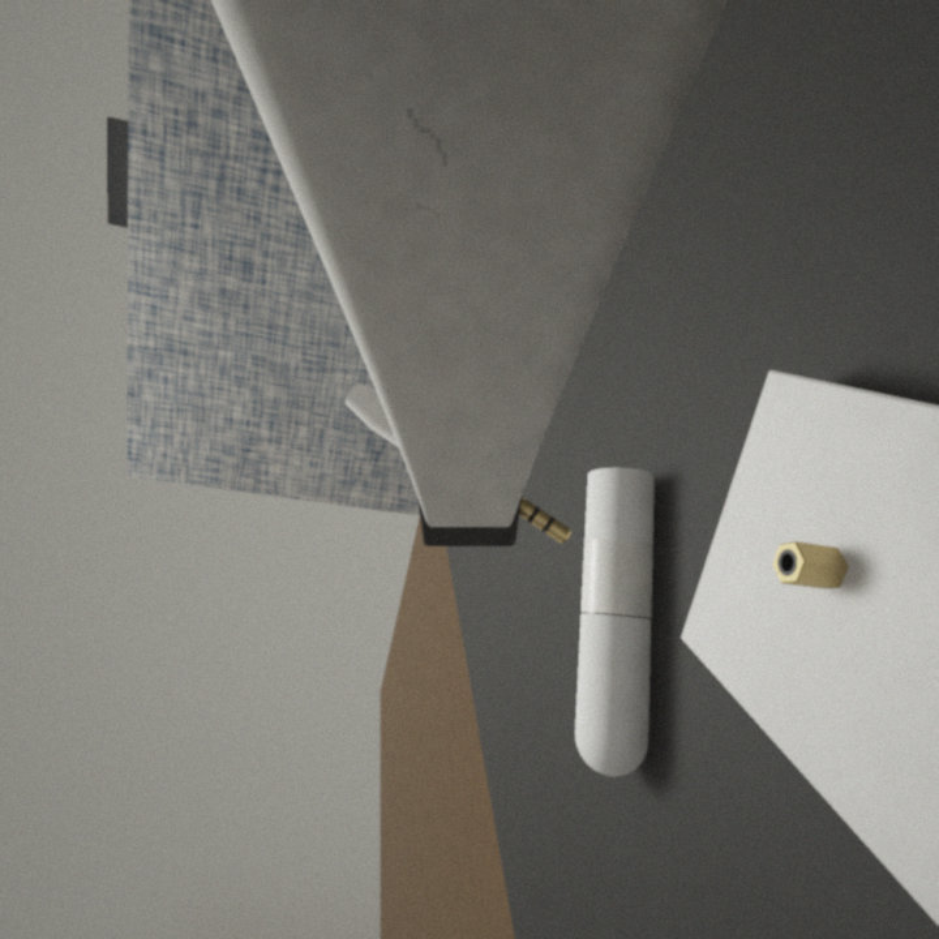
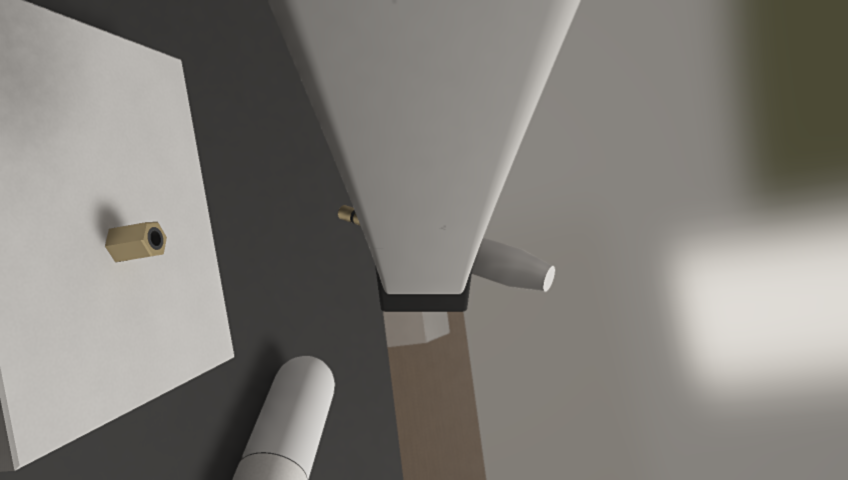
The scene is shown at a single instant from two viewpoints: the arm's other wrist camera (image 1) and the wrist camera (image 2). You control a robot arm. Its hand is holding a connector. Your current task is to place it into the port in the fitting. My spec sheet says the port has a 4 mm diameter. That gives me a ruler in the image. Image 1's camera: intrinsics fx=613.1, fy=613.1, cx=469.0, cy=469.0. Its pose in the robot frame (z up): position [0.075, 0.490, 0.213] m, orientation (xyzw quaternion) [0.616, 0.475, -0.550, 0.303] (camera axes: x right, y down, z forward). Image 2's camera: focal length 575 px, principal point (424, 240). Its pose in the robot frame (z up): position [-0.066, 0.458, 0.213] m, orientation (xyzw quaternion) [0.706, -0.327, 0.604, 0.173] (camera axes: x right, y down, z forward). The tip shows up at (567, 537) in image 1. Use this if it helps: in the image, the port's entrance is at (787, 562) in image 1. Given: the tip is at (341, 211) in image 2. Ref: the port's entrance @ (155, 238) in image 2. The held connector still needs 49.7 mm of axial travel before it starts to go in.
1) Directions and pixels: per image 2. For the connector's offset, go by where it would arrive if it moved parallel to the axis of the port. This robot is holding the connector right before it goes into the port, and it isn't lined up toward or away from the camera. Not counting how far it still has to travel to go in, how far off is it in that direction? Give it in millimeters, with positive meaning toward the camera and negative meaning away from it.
-1.5 mm
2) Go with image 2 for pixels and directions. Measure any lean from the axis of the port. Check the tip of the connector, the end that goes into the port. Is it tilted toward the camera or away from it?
Away from it
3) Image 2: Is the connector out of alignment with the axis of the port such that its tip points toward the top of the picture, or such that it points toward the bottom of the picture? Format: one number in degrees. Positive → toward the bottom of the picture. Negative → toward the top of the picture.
-21.5
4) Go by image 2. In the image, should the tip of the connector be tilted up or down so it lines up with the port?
down
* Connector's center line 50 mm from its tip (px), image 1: (364, 401)
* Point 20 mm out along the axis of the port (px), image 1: (704, 551)
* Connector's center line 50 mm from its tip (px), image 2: (534, 274)
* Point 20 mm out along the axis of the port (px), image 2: (225, 226)
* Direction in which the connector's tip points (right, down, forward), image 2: [-0.83, -0.27, 0.49]
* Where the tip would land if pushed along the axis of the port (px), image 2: (160, 242)
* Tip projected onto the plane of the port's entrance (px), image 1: (781, 566)
